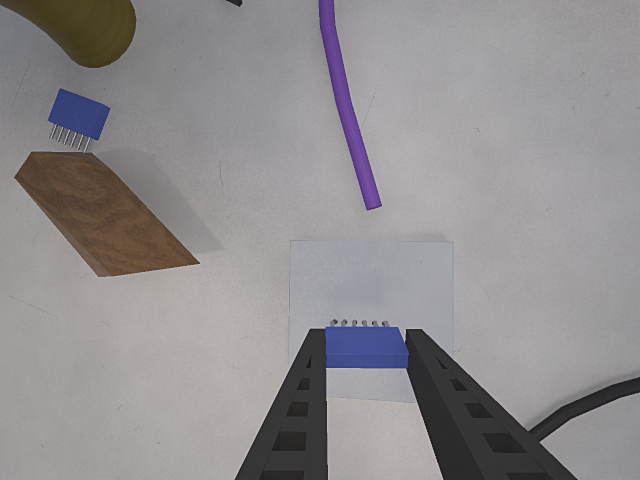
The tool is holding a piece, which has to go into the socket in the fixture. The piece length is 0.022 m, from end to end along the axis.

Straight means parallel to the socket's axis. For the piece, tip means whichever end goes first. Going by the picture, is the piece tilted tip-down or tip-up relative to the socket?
tip-up

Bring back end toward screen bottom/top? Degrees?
Toward screen top, 17°

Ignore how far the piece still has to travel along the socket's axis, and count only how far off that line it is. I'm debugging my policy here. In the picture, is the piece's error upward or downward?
Upward

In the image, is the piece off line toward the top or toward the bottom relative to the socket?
Toward the top

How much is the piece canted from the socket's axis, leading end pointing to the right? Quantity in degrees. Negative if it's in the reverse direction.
-7
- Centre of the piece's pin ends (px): [359, 322]
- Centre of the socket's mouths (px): [359, 322]
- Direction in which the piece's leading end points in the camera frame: [0.01, -0.25, 0.97]
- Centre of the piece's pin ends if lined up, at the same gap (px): [358, 329]
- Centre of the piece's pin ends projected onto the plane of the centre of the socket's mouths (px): [360, 316]
